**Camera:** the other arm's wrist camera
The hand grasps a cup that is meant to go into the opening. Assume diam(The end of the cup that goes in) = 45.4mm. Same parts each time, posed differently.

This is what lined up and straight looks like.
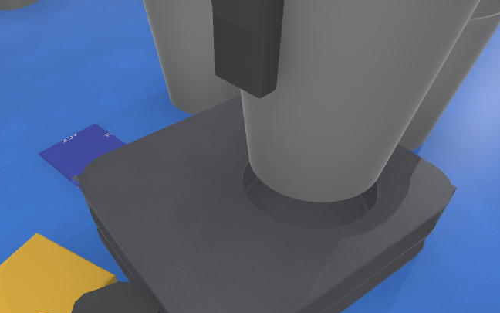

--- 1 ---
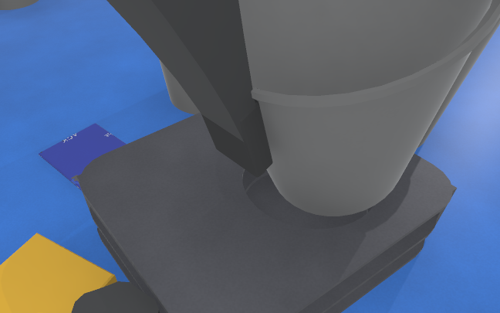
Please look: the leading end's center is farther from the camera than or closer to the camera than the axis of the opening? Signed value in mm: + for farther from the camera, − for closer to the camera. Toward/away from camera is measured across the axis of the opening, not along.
3.1

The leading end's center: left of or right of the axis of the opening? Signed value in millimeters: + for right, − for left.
7.2

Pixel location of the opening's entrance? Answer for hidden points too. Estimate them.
(309, 178)

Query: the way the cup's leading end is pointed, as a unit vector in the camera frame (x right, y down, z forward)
[0.27, 0.41, 0.87]

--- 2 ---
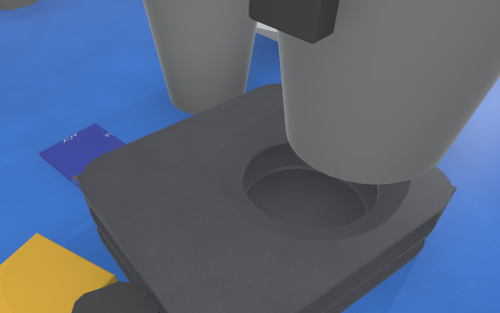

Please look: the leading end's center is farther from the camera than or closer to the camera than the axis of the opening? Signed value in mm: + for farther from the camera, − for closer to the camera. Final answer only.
-7.9

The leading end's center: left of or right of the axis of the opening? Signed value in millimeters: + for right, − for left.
13.2

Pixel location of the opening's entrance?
(309, 178)

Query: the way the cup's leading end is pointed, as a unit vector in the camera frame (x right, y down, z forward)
[0.09, 0.62, 0.78]

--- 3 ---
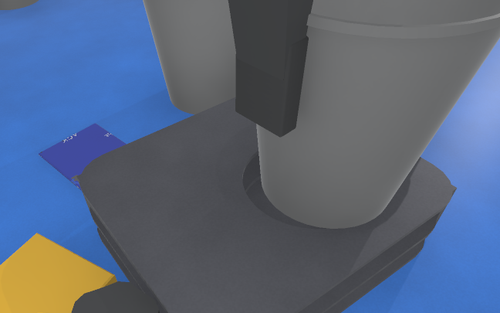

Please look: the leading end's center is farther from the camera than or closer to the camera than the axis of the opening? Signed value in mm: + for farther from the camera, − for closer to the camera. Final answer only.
-2.6

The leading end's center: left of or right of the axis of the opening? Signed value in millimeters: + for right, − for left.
5.5

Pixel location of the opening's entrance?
(309, 178)

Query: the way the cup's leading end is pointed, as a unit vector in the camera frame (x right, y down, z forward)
[0.03, 0.65, 0.76]

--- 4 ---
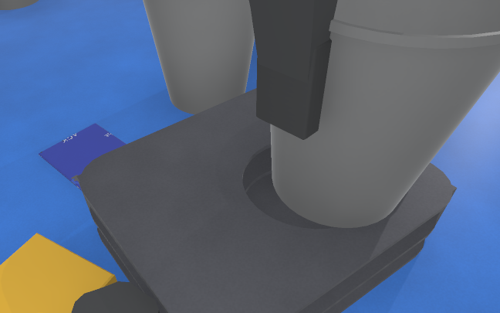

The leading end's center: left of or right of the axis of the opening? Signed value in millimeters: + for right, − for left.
9.0

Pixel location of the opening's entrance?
(309, 178)

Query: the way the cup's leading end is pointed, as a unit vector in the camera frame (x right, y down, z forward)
[0.01, 0.63, 0.78]

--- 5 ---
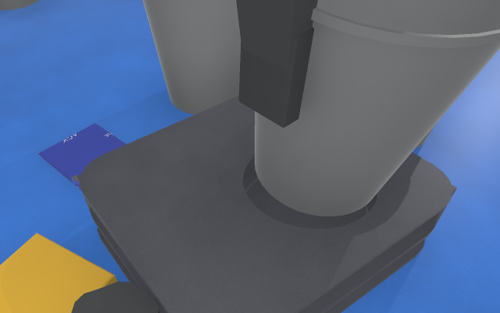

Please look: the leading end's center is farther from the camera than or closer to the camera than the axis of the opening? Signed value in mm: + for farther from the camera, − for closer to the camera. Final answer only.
2.5

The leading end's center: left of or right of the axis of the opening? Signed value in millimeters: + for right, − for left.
1.6

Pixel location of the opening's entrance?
(309, 178)

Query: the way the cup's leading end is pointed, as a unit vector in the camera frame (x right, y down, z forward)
[-0.04, 0.58, 0.81]

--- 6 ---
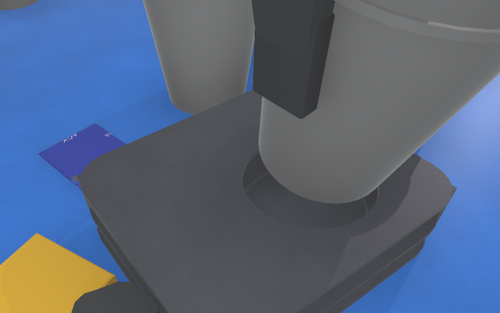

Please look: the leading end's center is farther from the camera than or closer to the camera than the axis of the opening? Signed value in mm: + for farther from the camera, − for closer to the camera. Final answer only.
3.3

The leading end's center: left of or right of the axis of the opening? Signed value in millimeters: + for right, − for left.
2.3

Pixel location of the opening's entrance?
(309, 178)

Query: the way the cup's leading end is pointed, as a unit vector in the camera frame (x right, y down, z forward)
[-0.08, 0.50, 0.86]

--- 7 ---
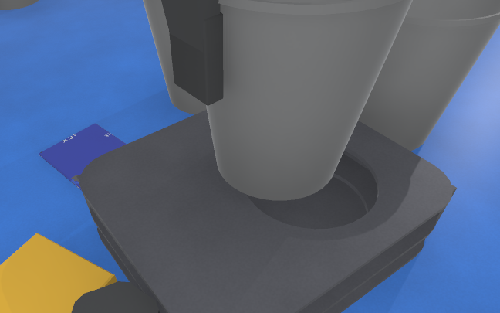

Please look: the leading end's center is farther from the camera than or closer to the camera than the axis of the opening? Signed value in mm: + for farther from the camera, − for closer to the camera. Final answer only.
7.9

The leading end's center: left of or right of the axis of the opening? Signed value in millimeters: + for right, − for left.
-13.7

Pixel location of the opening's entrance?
(309, 178)

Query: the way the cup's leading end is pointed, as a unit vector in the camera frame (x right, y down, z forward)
[0.03, 0.66, 0.75]
